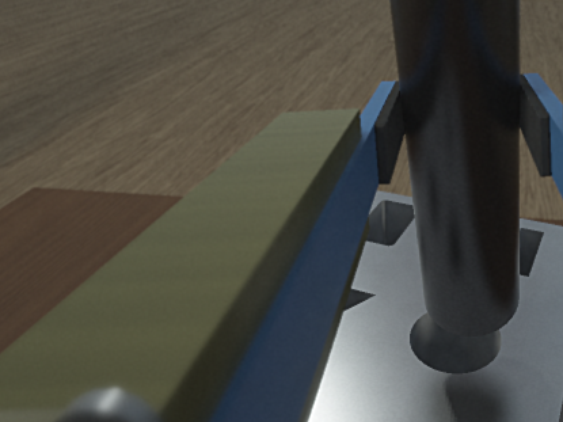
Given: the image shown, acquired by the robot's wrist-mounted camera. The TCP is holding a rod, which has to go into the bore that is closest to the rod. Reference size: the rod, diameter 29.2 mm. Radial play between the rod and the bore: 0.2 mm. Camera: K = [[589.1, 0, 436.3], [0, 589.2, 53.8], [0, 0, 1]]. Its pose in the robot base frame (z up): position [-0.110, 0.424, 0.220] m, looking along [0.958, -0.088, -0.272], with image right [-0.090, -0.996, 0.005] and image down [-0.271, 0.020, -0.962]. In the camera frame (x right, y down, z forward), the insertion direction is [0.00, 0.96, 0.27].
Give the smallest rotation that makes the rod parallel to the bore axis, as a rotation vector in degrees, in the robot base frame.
[5, 13, 0]
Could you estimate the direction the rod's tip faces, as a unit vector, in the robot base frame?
[0.22, -0.09, -0.97]
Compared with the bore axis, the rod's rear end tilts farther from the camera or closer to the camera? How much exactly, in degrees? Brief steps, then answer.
If it were straight, the rod would be seen about 52° from end-on
It's seen about 39° from end-on
Its rear end leans 52 - 39 = 13° closer to the camera, so its tip points farther from the camera
=> 13° closer
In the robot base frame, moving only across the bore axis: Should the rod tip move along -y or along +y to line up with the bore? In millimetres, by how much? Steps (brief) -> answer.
Move right ≈ -4.7 mm, along [-0.15, -0.99, 0.00]
Move farther from the camera ≈ 3.8 mm, along [0.99, -0.15, 0.00]
y: -4.7 × -0.99 + 3.8 × -0.15 = 4.1 mm
=> 4.1 mm +y
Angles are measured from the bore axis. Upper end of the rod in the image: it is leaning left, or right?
left
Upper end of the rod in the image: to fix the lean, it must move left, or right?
right
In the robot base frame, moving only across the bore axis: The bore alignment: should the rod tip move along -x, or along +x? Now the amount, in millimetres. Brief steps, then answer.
Move right ≈ -4.7 mm, along [-0.15, -0.99, 0.00]
Move farther from the camera ≈ 3.8 mm, along [0.99, -0.15, 0.00]
x: -4.7 × -0.15 + 3.8 × 0.99 = 4.5 mm
=> 4.5 mm +x
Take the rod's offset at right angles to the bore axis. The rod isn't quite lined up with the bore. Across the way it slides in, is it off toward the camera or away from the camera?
toward
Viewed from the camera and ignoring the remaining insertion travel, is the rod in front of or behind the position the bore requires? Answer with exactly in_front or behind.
in_front
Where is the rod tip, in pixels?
(471, 293)
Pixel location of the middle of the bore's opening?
(455, 337)
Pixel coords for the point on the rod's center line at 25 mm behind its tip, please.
(467, 233)
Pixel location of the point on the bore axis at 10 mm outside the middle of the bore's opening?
(455, 311)
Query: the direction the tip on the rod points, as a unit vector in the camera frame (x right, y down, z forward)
[0.07, 0.87, 0.48]
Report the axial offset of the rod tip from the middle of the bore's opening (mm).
19.8
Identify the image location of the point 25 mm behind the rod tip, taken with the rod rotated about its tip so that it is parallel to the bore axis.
(473, 220)
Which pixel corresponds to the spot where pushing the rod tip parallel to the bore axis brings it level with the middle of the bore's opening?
(470, 347)
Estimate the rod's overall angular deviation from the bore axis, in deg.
14
